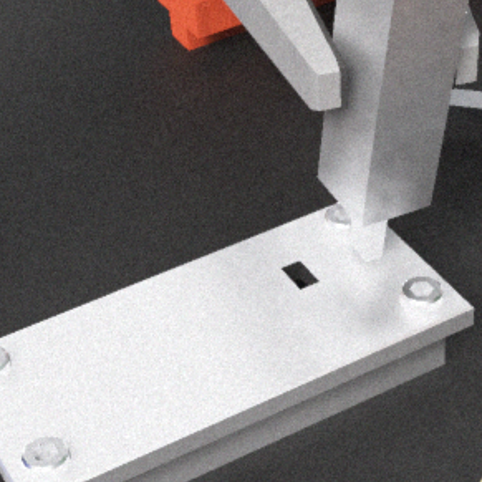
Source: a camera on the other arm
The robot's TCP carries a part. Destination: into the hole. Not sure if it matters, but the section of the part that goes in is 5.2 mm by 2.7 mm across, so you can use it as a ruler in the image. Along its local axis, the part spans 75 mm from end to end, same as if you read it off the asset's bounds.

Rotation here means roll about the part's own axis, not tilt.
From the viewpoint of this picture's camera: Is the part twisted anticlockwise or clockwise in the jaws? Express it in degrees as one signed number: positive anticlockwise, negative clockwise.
15
